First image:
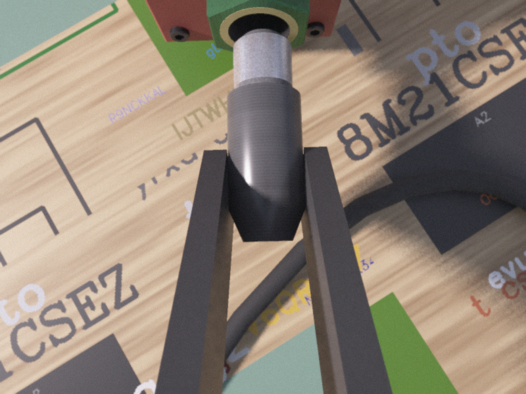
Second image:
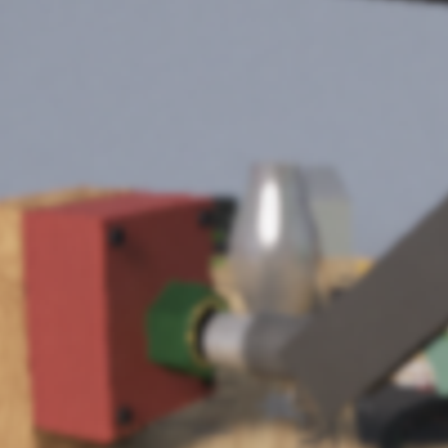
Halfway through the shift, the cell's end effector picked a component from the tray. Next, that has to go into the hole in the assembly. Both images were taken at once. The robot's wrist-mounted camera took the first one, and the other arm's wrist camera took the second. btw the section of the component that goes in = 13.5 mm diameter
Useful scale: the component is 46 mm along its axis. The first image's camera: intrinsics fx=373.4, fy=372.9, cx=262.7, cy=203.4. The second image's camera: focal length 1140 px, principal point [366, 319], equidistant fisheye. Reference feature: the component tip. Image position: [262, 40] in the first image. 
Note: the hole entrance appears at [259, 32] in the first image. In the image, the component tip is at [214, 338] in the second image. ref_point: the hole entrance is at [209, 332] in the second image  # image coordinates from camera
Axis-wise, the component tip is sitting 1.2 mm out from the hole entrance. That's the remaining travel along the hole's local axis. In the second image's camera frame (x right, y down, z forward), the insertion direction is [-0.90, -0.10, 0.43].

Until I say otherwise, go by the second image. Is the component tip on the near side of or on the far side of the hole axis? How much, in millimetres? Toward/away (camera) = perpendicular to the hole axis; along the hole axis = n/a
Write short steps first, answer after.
The second image: tip at [214, 338], hole at [209, 332]
The first image: tip at [262, 40], hole at [259, 32]
Let g be the gap along the axis, d the offset away from the second image's camera, and s the offset downward in the second image
s ≈ 1.3 mm
In the second image it looks 1.6 mm out along the axis: 0.84 g + 0.55 d = 1.6
In the first image it looks 0.7 mm across the axis (right is positive): 0.96 d - 0.27 s = 0.7
Solving: g = 1.2 mm, d = 1.1 mm
Final answer: Far side, 1.1 mm
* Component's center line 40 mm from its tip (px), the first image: [267, 212]
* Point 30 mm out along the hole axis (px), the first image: [262, 160]
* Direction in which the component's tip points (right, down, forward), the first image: [-0.03, -0.99, 0.11]
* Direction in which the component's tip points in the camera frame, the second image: [-0.90, -0.10, 0.43]
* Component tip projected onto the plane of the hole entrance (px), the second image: [210, 338]
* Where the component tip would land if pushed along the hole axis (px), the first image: [261, 35]
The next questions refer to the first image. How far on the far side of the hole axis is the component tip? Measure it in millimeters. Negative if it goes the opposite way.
1.6
